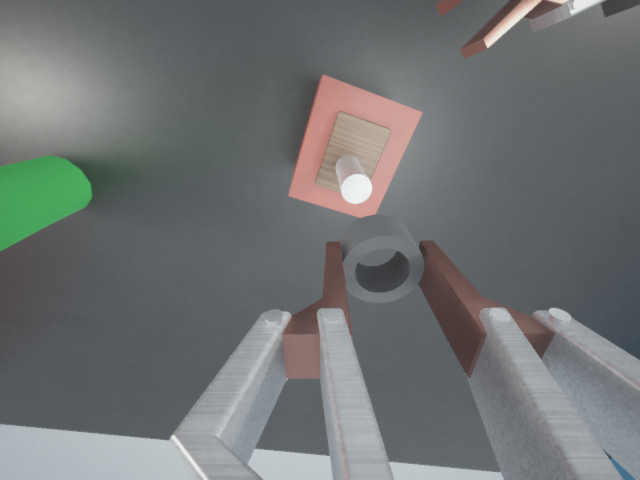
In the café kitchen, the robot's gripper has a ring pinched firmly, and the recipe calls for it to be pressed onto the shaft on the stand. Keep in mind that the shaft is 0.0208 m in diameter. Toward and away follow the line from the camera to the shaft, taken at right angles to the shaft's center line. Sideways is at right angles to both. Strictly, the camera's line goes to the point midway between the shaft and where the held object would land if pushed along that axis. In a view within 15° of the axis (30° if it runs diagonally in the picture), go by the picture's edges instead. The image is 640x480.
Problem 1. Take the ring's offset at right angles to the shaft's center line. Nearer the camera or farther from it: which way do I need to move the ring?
Nearer the camera.
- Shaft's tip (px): [356, 189]
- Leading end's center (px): [374, 246]
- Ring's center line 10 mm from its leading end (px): [378, 259]
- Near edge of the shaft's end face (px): [351, 175]
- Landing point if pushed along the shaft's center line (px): [353, 192]
